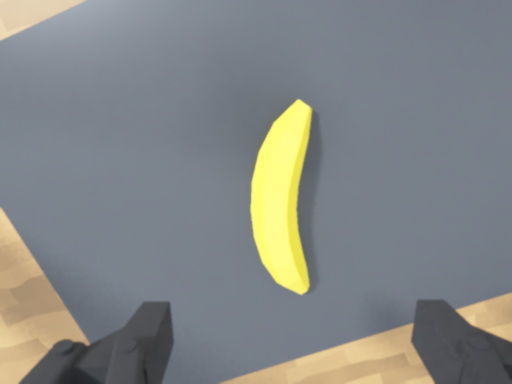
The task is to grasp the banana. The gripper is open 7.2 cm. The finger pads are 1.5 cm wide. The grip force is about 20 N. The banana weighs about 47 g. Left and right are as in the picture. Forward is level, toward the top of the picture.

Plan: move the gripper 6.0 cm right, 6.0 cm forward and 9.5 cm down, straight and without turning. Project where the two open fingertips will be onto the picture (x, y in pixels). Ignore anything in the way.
[328, 94] and [475, 92]

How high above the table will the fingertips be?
4.0 cm

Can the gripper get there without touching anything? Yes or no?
Yes

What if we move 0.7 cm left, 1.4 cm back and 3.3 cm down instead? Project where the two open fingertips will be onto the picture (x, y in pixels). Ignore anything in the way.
[174, 298] and [356, 297]

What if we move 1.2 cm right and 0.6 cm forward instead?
[210, 306] and [456, 304]
